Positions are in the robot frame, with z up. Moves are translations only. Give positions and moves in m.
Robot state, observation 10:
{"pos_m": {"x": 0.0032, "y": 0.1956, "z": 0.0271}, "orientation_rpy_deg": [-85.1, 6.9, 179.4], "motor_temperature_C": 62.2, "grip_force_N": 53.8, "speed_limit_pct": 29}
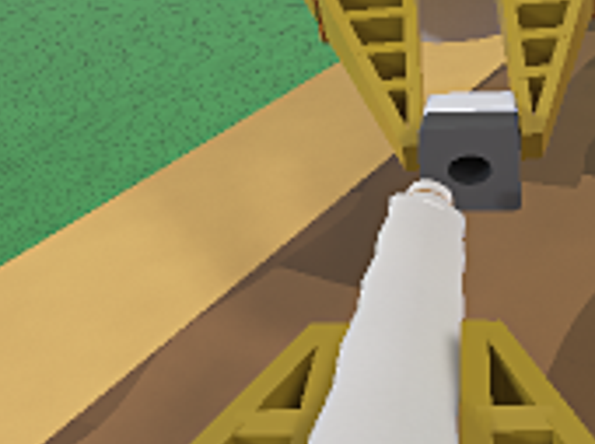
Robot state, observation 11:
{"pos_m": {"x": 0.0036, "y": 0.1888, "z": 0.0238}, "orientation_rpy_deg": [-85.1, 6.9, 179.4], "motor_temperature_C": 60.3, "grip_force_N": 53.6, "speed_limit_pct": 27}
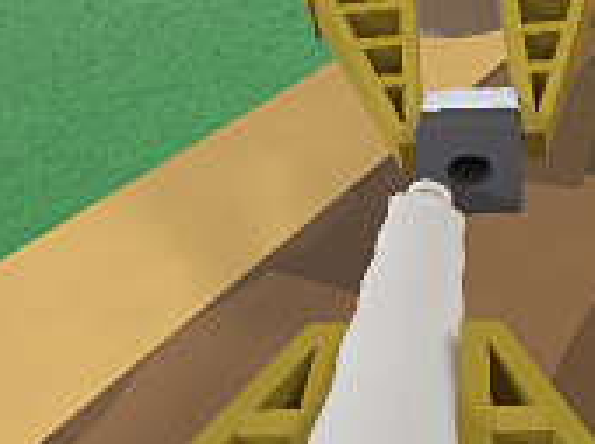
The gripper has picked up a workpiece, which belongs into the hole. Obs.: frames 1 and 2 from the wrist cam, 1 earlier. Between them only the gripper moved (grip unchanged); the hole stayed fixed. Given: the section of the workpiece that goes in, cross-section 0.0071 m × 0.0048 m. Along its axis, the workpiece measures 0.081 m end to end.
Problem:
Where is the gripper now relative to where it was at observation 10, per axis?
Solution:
{"x": 0.0004, "y": -0.0068, "z": -0.0033}
